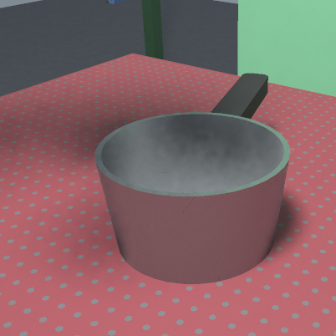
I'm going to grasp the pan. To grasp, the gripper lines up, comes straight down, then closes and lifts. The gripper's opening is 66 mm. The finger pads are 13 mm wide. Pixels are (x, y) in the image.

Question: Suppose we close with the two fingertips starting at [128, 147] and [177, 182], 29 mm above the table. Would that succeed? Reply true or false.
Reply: true
